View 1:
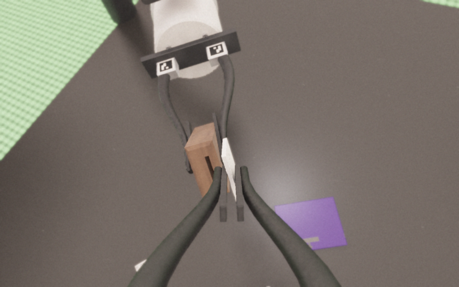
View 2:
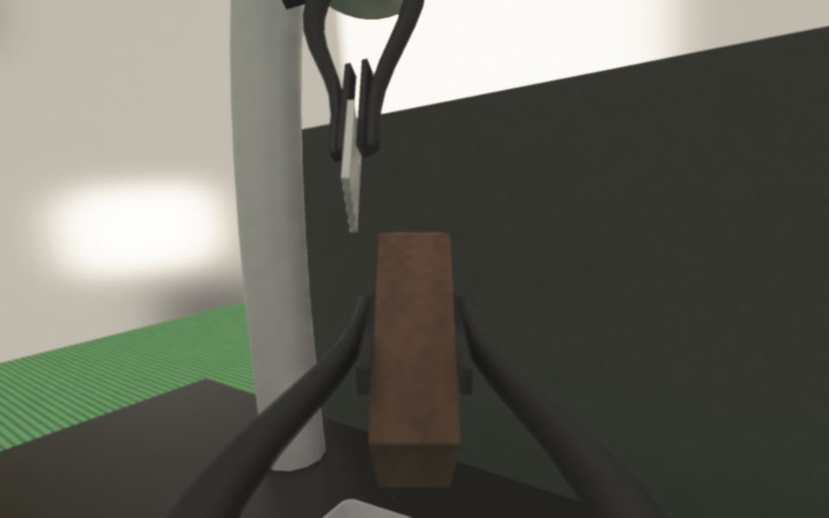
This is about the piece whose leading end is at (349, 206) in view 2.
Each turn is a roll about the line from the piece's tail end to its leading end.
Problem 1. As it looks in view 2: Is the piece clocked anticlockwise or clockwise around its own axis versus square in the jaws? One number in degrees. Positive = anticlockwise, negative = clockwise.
-15.7
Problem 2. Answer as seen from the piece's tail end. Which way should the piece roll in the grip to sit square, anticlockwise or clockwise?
Clockwise
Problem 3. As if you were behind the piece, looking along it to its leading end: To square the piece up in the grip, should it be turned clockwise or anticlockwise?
Clockwise
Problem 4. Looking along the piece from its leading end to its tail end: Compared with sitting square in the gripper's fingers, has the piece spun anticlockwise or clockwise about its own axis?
Clockwise
